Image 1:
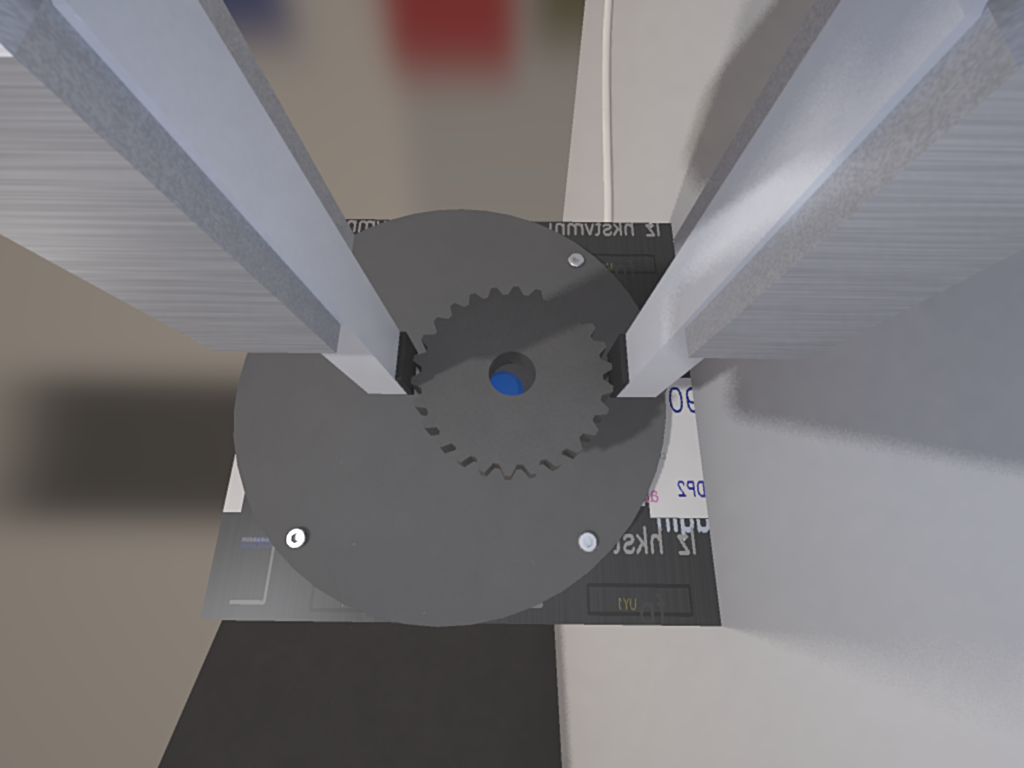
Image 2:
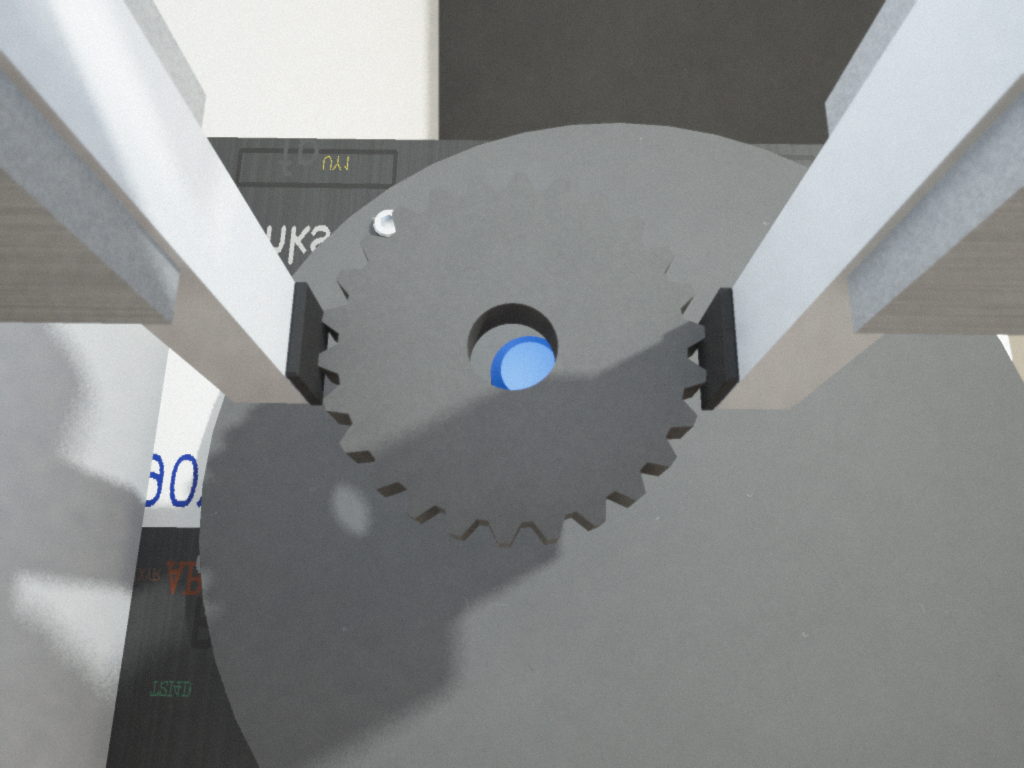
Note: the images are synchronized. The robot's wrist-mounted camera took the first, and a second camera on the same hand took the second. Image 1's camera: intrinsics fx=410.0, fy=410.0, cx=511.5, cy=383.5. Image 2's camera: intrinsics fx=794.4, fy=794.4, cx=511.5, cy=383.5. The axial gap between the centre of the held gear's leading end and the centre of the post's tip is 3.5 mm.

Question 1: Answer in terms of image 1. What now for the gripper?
Tilt the held gear's rear end 2° toward the viewer, pivoting on its leading end. Shift the held gear 3 mm to the left. Then push it straight on.
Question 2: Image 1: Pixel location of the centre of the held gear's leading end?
(512, 384)
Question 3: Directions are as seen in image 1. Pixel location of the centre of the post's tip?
(502, 388)
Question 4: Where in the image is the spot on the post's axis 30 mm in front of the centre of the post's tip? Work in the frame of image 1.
(500, 350)
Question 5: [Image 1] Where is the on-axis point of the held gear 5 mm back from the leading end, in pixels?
(512, 378)
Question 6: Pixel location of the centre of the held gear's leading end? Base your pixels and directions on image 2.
(512, 363)
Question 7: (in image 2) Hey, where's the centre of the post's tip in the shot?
(530, 369)
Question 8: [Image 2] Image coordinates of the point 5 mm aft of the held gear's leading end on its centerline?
(512, 353)
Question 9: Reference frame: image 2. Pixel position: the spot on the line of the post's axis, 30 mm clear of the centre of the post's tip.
(536, 289)
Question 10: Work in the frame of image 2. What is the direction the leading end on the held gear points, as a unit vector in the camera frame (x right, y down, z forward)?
[0.00, 0.26, 0.96]
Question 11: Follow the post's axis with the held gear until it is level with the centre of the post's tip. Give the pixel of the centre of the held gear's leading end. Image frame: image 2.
(512, 371)
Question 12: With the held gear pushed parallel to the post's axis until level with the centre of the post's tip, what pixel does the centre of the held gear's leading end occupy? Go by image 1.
(512, 387)
